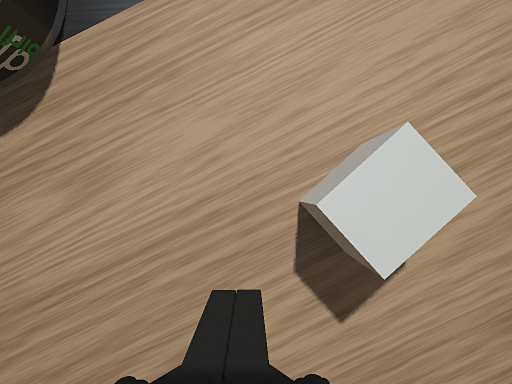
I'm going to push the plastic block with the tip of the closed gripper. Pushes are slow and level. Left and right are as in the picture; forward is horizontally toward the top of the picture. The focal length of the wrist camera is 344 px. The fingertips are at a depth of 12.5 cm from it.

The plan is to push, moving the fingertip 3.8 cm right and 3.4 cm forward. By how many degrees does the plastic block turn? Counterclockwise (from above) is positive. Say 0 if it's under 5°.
0
